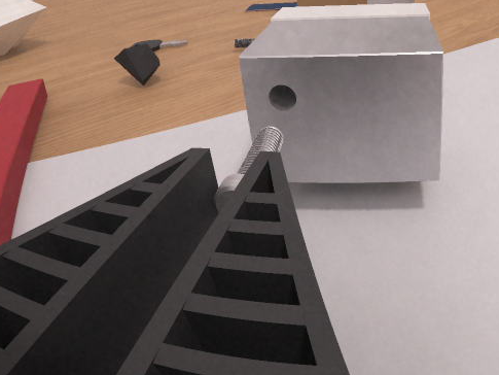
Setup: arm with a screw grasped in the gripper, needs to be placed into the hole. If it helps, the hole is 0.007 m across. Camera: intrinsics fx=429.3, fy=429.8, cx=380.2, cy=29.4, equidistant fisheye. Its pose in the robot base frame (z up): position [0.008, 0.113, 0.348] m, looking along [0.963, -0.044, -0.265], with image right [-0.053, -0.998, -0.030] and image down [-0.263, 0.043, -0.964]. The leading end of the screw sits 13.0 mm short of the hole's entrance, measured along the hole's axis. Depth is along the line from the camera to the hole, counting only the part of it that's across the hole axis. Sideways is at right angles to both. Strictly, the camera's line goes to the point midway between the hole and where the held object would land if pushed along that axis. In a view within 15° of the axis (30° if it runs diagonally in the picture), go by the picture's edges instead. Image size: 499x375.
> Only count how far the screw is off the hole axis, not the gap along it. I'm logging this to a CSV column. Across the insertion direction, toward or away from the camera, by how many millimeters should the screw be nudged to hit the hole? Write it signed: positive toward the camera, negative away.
3.3
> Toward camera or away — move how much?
3.3 mm toward the camera.
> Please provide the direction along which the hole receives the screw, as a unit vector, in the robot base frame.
[1.00, -0.06, 0.00]
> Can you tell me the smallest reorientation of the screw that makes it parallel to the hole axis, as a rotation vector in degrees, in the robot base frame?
[0, 0, 0]
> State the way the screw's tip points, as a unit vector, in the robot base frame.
[1.00, -0.06, 0.00]
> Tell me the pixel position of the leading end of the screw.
[271, 137]
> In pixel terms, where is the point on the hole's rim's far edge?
[277, 109]
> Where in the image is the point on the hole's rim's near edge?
[288, 86]
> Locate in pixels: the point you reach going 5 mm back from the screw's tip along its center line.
[265, 148]
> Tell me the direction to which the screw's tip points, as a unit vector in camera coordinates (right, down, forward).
[0.00, -0.27, 0.96]
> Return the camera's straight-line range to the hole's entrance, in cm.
10.6 cm
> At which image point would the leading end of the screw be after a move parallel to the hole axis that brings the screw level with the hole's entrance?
[283, 111]
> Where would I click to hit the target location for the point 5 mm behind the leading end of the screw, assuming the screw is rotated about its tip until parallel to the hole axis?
[265, 148]
